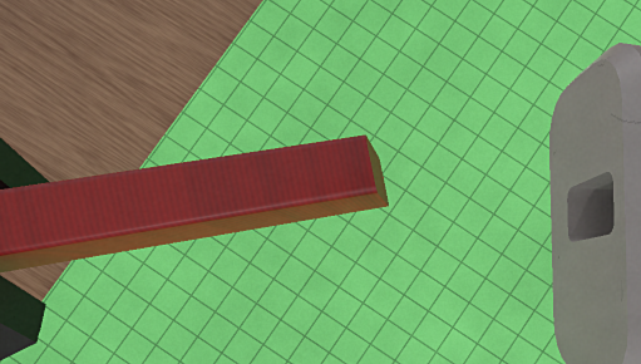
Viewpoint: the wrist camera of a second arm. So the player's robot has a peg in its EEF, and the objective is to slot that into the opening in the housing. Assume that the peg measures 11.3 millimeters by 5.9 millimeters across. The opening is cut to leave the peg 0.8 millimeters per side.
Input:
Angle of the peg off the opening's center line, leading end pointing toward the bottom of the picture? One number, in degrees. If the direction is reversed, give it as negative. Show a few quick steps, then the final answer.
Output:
Leading end at (378, 173)
30 mm back along its center line: (79, 221)
If it were straight, that would be at (32, 156)
The difference has a component of 65.9 px toward the bottom of the picture
At about 10.66 px/mm, that's 65.9 / 10.66 = 6.2 mm
Its rear end leans asin(6.2 / 30) = 12° that way, so its leading end points toward the top of the picture
=> -12
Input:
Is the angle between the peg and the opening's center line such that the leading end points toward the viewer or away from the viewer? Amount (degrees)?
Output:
toward, 10 degrees
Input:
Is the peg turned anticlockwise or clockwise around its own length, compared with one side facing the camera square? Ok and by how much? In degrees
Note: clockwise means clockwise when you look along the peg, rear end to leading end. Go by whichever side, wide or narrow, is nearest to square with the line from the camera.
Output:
anticlockwise, 12 degrees
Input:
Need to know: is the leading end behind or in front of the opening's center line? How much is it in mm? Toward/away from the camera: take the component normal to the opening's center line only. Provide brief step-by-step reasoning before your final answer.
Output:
Leading end at (378, 173), opening at (588, 209)
Gap along the axis ≈ 26.1 mm
Pushed straight in, it lands at (591, 184)
Its miss has a component of 1.1 px toward the viewer
Scale that way ≈ 3.56 px/mm
Offset = 1.1 / 3.56 = 0.3 mm
=> in front, 0.3 mm
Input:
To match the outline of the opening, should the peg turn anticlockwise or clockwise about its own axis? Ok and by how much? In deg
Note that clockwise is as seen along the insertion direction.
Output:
0 degrees
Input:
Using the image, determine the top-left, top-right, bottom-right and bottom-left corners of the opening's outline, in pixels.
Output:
(566, 189), (612, 169), (614, 233), (568, 243)
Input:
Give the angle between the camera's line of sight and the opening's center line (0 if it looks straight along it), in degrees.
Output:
63 degrees
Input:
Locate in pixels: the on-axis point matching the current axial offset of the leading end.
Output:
(378, 202)
